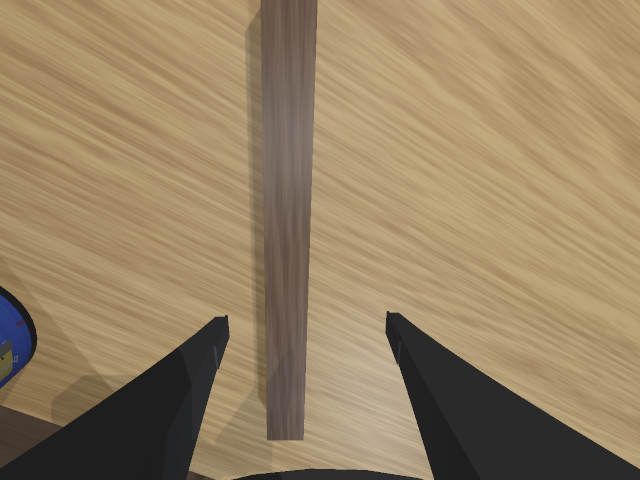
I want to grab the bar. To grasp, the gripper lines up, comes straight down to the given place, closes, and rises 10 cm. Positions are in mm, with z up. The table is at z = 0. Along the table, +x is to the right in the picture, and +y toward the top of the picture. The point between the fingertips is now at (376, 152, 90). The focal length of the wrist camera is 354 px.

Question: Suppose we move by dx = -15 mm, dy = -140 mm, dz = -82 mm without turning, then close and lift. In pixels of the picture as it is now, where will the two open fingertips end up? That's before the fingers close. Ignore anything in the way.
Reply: (248, 435) and (324, 432)

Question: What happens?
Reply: The fingers miss it, and close on air.

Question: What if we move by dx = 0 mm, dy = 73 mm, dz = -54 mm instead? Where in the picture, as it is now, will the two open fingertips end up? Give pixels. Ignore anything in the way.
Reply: (240, 89) and (368, 89)

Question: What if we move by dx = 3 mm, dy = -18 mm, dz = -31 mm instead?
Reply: (253, 319) and (373, 317)

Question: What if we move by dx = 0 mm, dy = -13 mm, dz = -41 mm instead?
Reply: (250, 297) and (364, 295)

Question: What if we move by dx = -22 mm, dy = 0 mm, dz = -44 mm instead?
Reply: (198, 269) and (314, 267)

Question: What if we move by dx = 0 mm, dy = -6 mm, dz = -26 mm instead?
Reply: (244, 300) and (372, 297)

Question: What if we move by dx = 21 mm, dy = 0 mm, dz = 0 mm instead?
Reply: (292, 324) and (447, 320)

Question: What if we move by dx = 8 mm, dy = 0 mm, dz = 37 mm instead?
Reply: (230, 419) and (454, 411)
